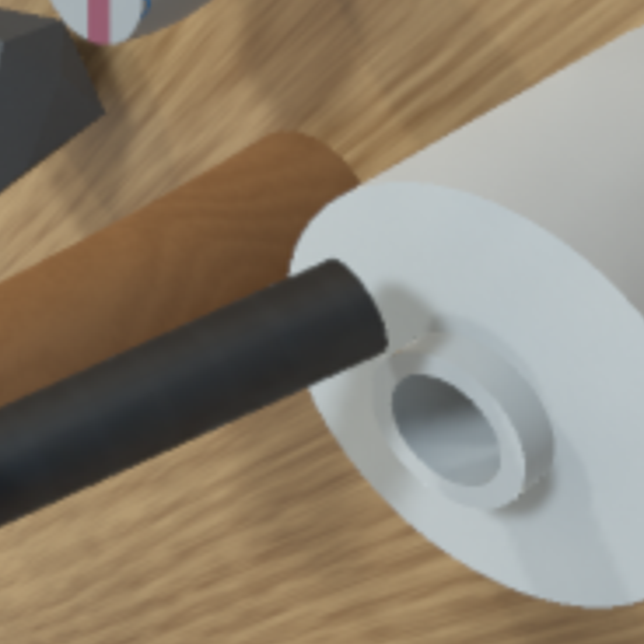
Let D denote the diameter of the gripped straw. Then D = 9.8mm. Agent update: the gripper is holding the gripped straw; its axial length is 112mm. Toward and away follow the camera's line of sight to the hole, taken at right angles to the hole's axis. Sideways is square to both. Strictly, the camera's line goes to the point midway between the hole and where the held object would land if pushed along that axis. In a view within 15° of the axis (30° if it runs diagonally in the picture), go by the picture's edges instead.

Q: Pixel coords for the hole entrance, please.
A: [444, 430]
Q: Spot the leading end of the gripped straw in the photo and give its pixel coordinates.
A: [355, 306]
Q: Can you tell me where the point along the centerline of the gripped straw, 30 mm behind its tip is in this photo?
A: [65, 437]
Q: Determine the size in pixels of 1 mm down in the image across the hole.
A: 11.6
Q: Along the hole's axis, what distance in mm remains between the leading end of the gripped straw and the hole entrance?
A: 4 mm
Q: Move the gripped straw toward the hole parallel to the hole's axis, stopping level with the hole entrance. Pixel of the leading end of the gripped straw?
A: [386, 286]
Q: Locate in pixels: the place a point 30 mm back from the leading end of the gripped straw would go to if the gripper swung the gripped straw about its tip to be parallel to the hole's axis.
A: [118, 453]
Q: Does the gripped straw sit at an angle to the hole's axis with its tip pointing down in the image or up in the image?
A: down
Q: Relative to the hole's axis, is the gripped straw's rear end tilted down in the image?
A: no
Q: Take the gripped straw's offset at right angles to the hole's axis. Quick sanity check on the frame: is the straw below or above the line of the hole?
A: Above
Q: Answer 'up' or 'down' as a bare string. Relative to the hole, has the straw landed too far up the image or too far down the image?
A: up
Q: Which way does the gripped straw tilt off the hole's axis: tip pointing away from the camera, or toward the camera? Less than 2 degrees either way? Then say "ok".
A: toward
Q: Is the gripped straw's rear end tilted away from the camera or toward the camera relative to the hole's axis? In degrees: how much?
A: away, 19 degrees
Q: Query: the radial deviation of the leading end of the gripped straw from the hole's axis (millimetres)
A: 15 mm
